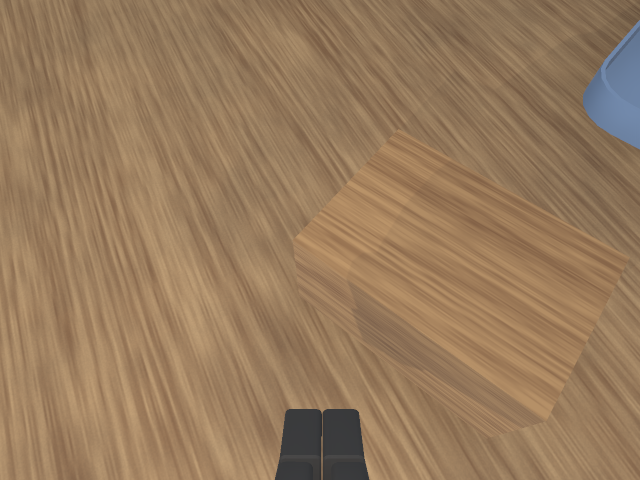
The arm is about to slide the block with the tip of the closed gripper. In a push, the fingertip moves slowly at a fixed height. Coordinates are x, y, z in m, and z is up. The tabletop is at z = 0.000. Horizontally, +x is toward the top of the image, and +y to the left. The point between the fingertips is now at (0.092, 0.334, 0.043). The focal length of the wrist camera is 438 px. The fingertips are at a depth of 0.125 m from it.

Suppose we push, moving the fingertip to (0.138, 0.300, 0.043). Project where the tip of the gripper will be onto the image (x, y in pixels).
(424, 293)

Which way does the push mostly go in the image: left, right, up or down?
up

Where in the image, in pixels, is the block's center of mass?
(441, 279)

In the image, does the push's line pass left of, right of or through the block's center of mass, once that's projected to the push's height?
Through it

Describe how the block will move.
It slides along with almost no turn.

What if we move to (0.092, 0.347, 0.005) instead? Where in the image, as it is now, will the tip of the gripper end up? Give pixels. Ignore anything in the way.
(287, 452)

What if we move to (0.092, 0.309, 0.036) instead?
(408, 445)

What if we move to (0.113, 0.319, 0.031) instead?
(368, 376)

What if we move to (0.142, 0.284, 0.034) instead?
(463, 292)

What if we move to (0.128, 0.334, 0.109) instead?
(321, 208)
